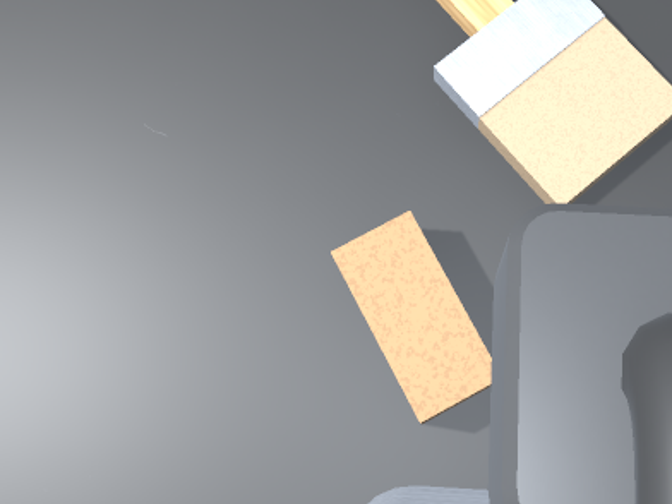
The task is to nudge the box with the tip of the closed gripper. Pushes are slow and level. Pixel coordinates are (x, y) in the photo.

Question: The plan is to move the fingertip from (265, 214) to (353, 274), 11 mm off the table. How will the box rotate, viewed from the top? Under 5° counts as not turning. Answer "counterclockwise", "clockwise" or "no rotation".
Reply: no rotation
